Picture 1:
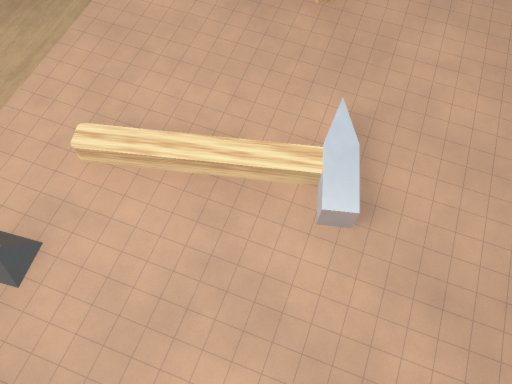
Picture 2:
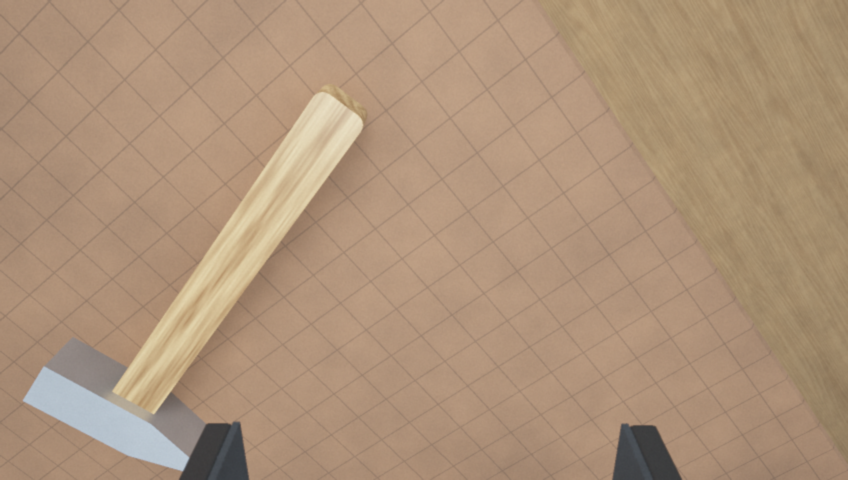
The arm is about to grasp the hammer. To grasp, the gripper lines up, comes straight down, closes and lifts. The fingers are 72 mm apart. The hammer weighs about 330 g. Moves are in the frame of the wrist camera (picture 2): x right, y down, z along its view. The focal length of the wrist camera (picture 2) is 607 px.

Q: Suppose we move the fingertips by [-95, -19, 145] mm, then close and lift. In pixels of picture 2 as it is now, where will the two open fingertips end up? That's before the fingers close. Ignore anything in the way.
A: [126, 296] and [291, 297]

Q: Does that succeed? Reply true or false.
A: true
